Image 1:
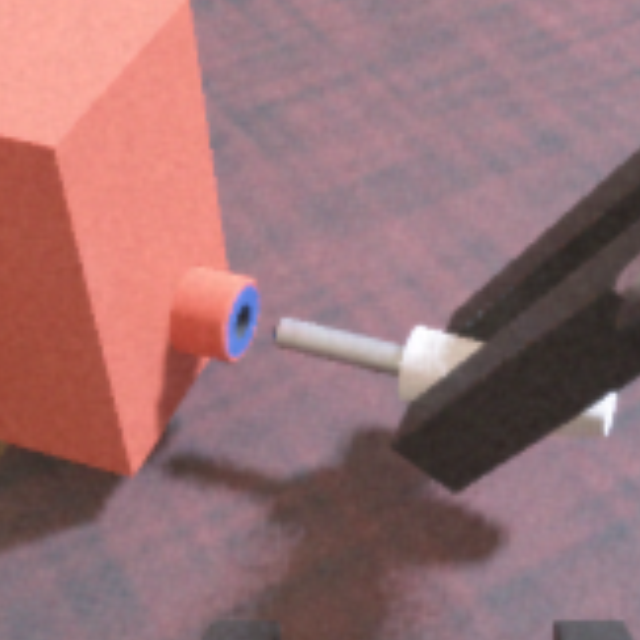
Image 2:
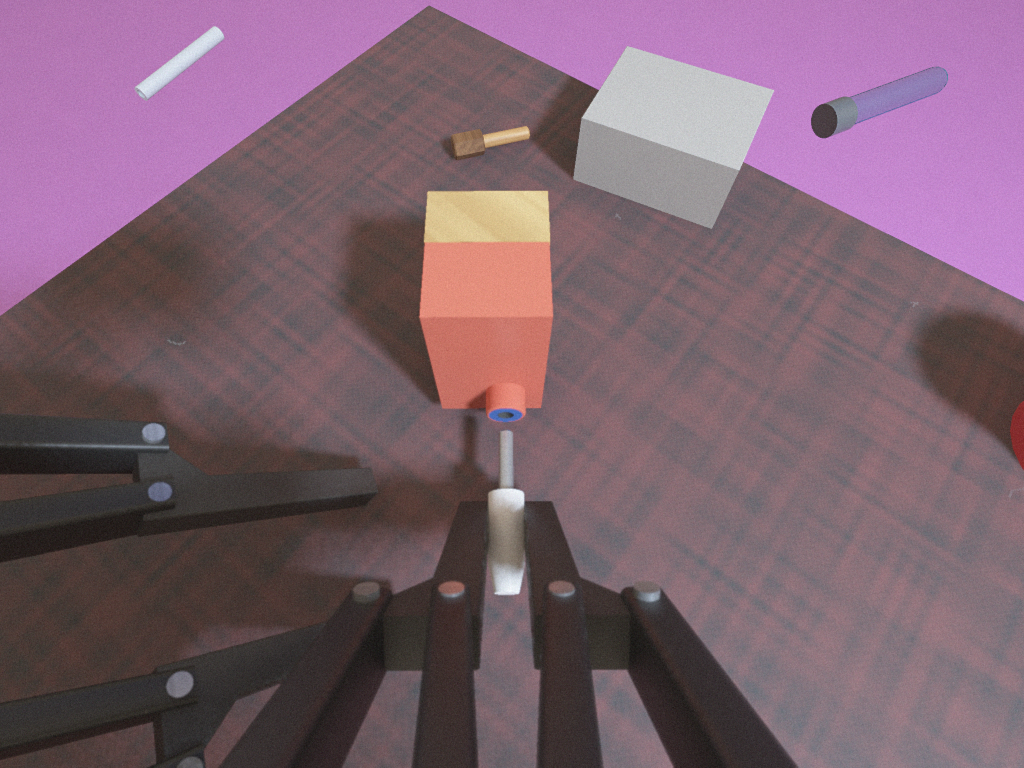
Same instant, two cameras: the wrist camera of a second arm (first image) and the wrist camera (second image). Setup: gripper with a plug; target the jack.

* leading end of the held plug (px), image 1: (277, 331)
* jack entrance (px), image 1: (242, 321)
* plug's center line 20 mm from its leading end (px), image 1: (426, 367)
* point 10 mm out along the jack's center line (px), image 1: (315, 338)
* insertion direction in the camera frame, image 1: [-0.94, -0.23, 0.24]
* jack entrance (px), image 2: (505, 415)
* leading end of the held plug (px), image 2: (505, 431)
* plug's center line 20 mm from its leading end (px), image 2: (506, 501)
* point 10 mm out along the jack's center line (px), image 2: (505, 448)
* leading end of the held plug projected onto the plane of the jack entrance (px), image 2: (505, 415)
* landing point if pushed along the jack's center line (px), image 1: (243, 323)
